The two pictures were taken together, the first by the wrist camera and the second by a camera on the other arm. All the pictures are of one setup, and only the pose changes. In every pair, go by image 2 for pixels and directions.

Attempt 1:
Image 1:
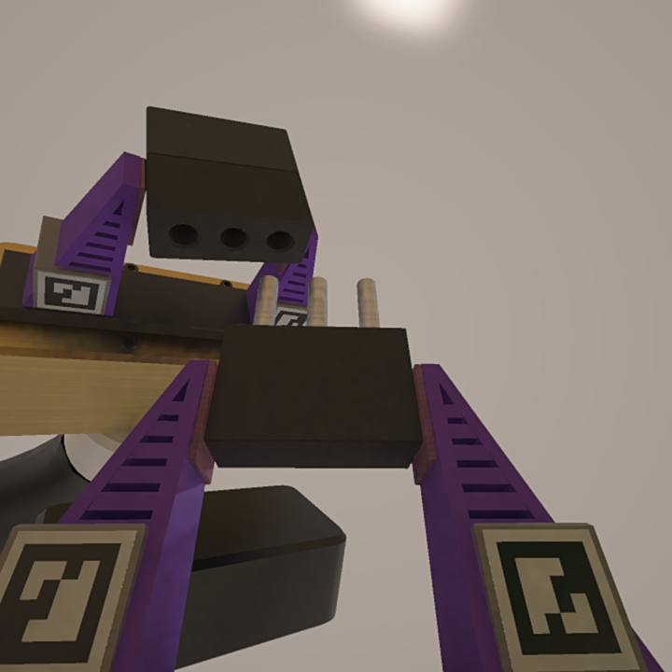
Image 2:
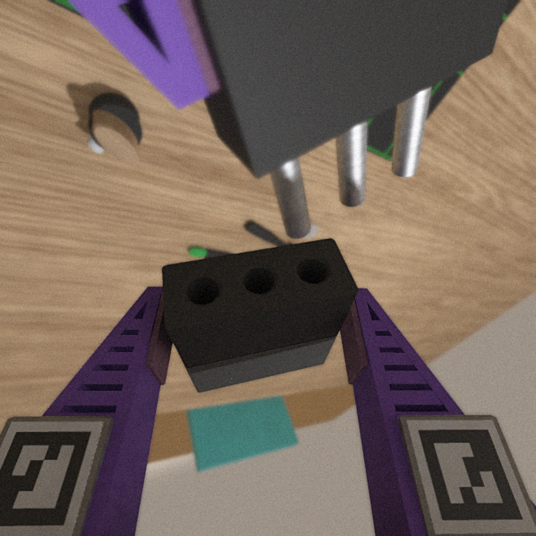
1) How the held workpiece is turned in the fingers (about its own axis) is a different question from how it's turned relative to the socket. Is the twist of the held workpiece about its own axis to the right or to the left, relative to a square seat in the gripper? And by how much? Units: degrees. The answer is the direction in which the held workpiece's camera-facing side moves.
0 deg

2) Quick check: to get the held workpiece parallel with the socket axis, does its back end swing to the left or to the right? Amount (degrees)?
Right, 14 deg

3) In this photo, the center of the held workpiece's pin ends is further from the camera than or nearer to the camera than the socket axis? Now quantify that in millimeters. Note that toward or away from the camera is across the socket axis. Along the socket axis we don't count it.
Further, 10.3 mm

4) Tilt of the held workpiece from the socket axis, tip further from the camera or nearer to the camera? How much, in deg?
Further, 3 deg

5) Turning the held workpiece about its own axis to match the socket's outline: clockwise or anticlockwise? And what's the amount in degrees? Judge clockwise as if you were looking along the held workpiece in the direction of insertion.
Clockwise, 15 deg
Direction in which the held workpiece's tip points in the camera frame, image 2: [0.22, 0.58, 0.78]

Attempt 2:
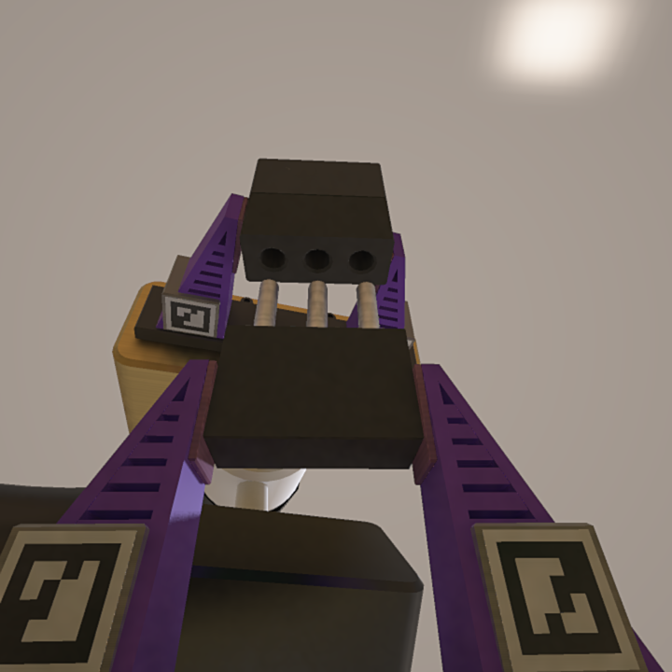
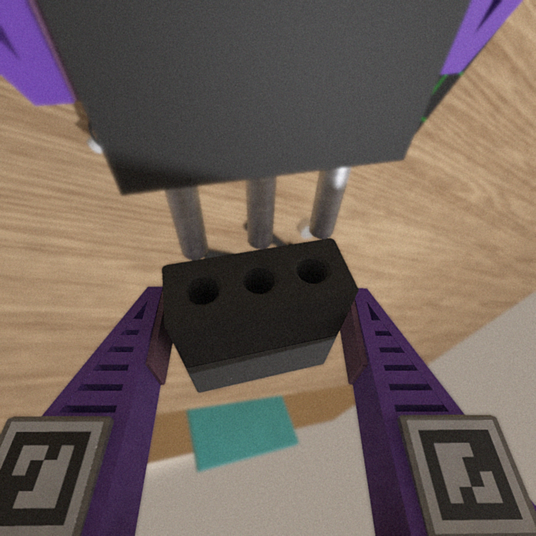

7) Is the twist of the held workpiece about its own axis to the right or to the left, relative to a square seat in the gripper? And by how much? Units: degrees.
0 deg

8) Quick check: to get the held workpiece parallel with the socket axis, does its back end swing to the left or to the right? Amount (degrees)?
0 deg

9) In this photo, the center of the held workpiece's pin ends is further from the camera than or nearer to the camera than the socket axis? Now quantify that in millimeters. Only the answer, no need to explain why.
Further, 0.8 mm

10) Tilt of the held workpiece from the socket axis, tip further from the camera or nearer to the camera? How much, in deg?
0 deg

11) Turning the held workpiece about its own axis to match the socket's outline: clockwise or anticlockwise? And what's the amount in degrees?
0 deg
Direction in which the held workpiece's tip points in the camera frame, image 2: [-0.03, 0.60, 0.80]
